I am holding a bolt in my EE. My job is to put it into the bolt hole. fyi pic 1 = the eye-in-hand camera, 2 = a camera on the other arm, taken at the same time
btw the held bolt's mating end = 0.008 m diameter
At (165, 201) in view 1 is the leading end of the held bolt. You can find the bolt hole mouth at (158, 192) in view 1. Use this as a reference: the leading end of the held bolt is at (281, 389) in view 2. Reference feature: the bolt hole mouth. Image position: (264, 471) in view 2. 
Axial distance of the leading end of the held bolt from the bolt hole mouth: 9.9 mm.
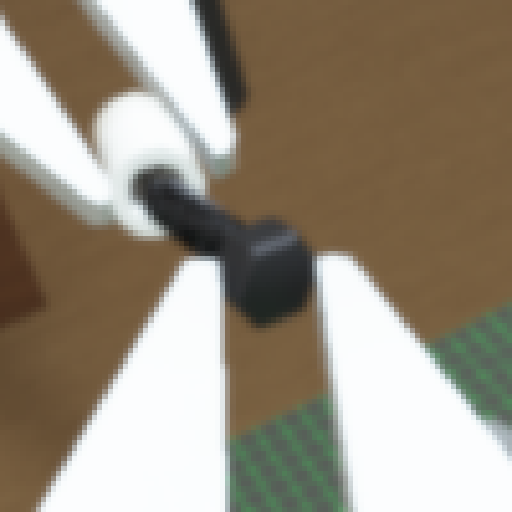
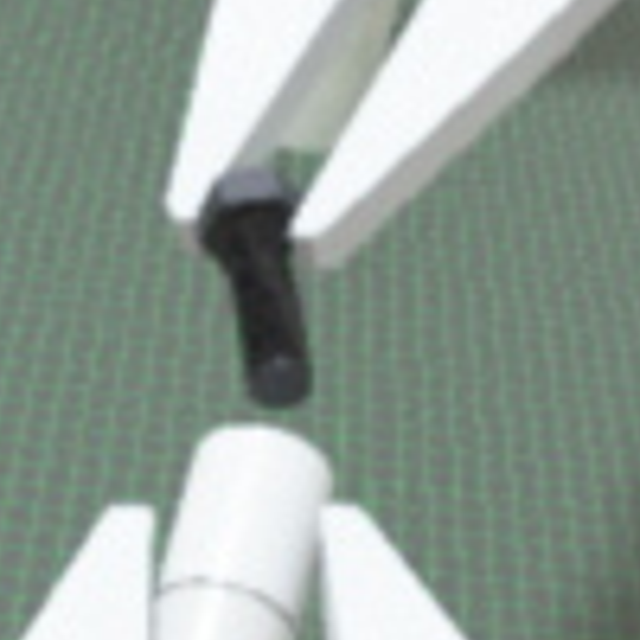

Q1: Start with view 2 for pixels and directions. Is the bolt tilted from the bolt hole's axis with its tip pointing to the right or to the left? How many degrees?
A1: 18° right
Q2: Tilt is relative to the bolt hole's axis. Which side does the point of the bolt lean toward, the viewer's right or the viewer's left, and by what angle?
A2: The viewer's right, 18°
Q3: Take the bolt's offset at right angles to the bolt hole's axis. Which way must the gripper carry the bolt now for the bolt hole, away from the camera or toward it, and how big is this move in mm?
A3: Away from the camera, 2.2 mm.
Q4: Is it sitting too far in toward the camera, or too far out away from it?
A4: Too far in toward the camera
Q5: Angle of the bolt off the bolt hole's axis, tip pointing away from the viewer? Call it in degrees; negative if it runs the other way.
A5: -8
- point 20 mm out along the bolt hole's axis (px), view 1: (177, 239)
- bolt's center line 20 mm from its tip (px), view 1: (231, 248)
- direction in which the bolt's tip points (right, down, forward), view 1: [-0.49, -0.36, 0.79]
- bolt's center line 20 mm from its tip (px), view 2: (260, 270)
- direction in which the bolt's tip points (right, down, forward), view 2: [0.06, 0.74, -0.67]
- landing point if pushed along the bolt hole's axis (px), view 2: (262, 458)
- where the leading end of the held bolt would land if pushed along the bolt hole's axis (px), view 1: (156, 178)
